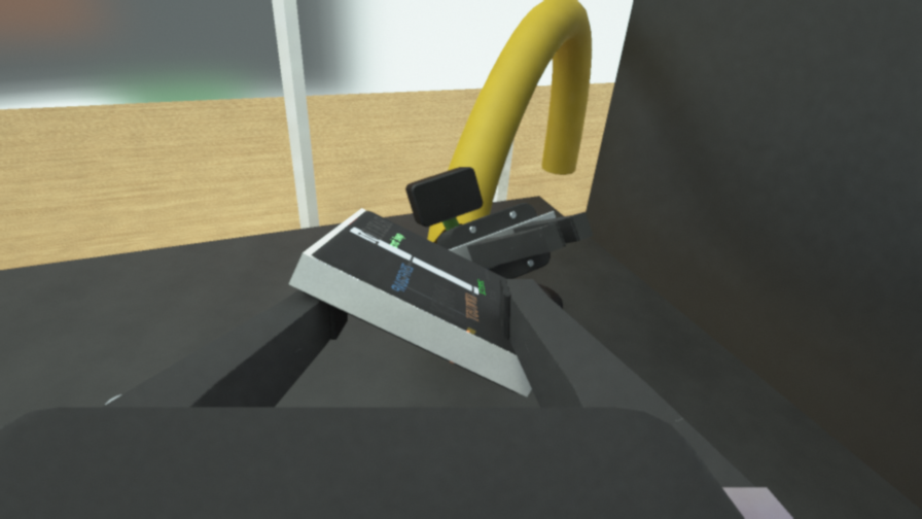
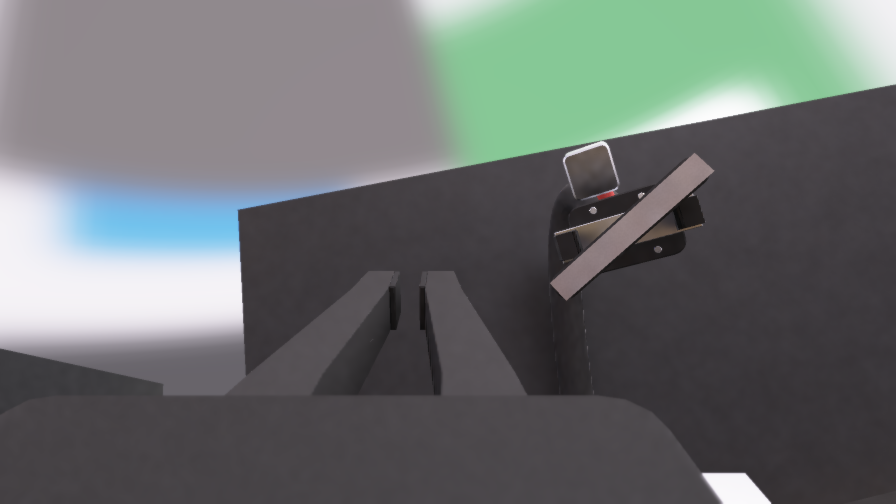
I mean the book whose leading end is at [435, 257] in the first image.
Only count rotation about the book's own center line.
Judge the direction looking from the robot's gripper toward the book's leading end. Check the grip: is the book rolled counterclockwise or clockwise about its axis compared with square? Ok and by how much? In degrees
27.3° clockwise
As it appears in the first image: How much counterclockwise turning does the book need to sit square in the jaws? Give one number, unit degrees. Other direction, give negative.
27.3
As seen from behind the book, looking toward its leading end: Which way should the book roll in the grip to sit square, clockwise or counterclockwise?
counterclockwise
